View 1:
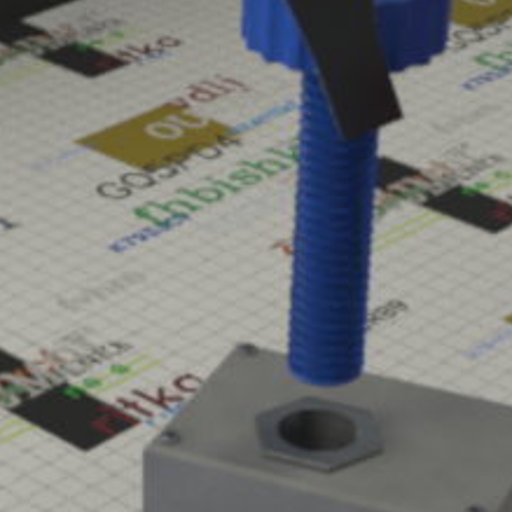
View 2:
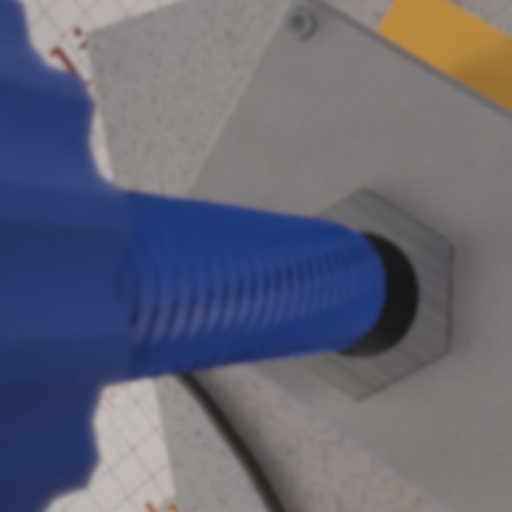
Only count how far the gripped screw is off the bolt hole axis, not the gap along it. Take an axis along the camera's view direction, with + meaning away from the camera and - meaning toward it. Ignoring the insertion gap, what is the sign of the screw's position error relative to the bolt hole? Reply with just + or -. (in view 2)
-

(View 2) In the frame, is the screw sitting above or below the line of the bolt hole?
Above

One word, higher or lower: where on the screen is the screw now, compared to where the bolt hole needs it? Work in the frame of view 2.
higher
